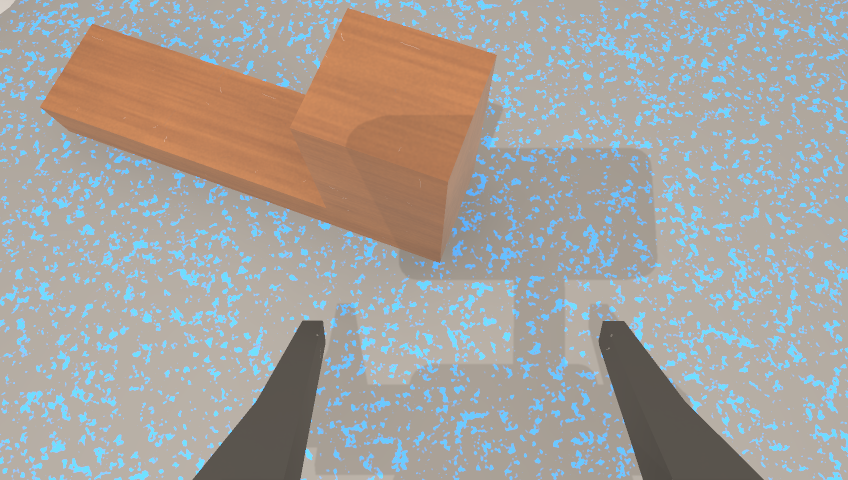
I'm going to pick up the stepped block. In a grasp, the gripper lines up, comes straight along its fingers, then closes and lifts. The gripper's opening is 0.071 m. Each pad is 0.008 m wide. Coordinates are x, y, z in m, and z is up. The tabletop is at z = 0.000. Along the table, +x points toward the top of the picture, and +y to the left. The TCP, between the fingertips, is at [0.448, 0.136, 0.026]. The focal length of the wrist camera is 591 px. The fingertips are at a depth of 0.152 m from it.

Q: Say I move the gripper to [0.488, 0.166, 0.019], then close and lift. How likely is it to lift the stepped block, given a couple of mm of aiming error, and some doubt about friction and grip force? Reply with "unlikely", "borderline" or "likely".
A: likely
